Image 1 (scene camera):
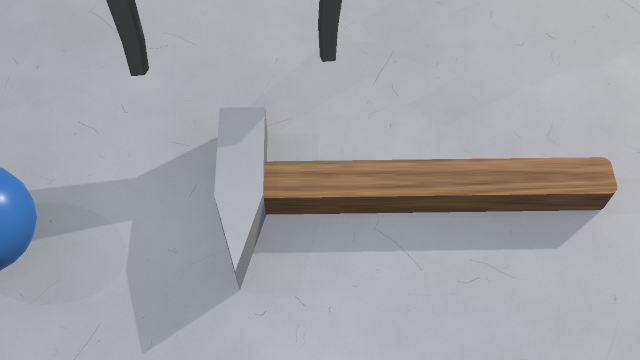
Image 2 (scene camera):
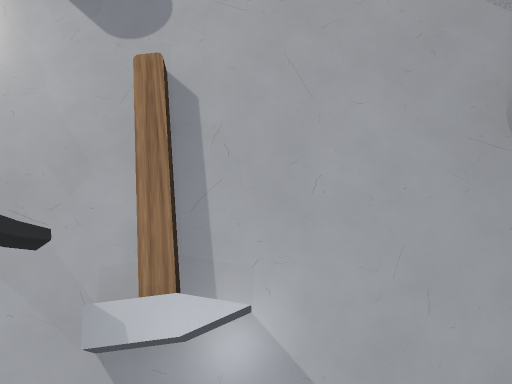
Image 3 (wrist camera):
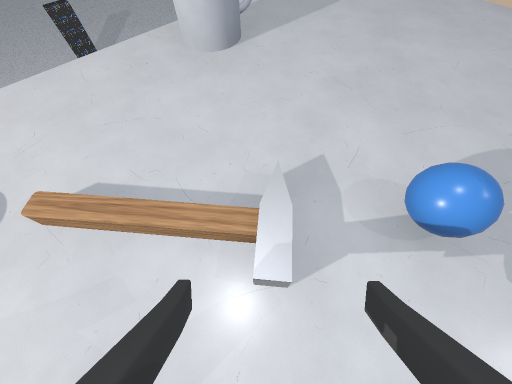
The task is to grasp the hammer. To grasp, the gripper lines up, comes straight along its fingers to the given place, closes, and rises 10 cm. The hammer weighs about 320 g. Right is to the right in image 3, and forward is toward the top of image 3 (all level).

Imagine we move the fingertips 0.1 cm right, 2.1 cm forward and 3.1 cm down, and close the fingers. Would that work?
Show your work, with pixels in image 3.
Open fingertips: [209, 265] and [338, 266]
Their height above the table: 1.2 cm
Way in: clear.
The fingers overlap it by 1.6 cm from their tips.
Width at the pads: 2.3 cm
Once gripped, the pads press on it head-on.
Weight: about 320 g
Center of mass: [258, 228]
The pads can hold that.
Answer: Yes

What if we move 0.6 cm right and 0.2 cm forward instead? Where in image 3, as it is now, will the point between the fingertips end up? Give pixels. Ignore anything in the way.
[289, 291]

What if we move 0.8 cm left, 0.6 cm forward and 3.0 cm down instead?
[260, 290]

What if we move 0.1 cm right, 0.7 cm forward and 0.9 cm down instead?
[278, 284]

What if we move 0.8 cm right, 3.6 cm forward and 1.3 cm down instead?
[286, 233]

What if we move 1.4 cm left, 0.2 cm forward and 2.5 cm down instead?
[251, 297]
